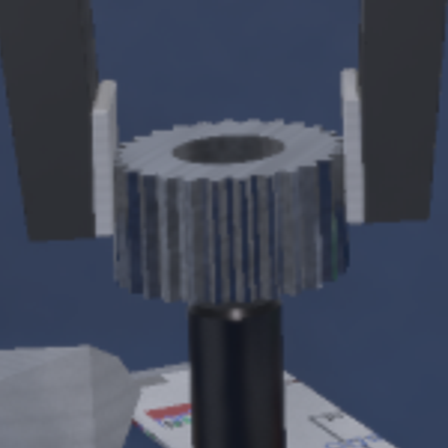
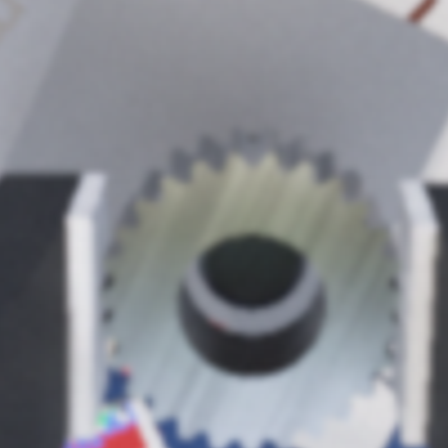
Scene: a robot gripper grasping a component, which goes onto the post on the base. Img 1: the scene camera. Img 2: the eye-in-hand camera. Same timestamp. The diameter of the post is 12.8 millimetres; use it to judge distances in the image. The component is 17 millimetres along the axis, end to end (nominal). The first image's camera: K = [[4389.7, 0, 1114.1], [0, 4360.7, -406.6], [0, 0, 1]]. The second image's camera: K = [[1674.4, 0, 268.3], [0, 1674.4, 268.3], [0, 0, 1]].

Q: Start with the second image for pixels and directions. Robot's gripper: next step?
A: It's lined up and straight, so slide it straight on.
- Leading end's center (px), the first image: [232, 270]
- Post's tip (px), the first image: [234, 298]
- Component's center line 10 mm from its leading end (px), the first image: [230, 200]
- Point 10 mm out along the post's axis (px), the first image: [232, 228]
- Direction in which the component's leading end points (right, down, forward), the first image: [0.00, 0.99, 0.14]
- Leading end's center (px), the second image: [252, 267]
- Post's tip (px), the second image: [251, 258]
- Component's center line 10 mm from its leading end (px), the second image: [252, 289]
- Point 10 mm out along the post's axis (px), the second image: [251, 279]
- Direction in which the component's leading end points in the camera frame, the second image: [-0.01, -0.24, 0.97]
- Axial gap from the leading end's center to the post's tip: 4 mm
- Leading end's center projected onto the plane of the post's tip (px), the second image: [252, 259]
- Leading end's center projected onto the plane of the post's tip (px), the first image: [233, 298]
